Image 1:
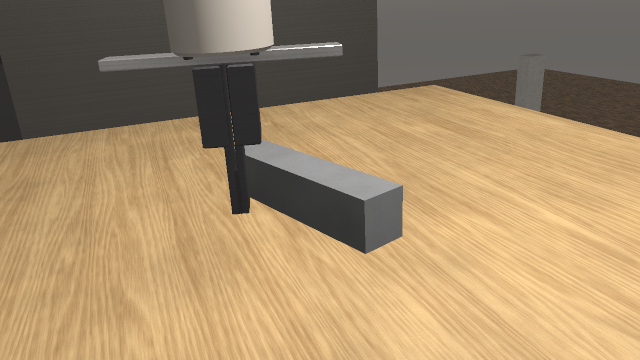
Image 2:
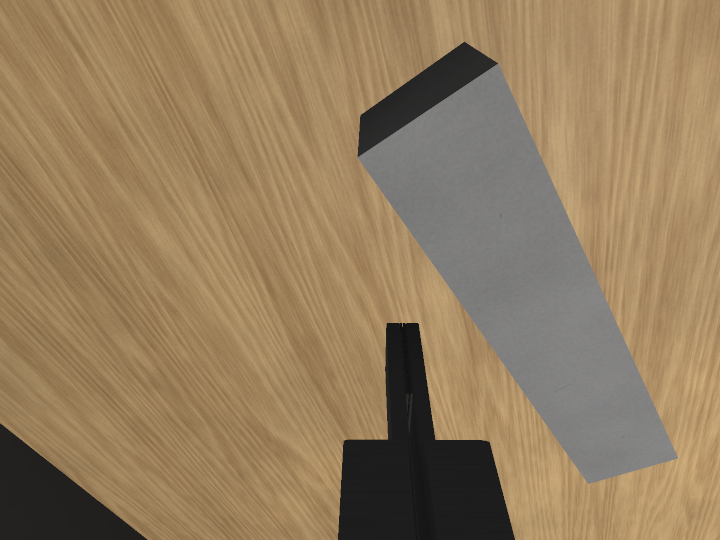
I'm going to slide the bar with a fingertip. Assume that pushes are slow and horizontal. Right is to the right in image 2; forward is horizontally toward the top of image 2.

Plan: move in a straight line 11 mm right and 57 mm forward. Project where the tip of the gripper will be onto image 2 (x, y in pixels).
[457, 184]

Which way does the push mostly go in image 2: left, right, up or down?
up

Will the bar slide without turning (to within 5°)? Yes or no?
No

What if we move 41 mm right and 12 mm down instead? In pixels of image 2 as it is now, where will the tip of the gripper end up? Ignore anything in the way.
[517, 323]

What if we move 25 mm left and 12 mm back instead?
[326, 372]

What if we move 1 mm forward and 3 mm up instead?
[402, 351]
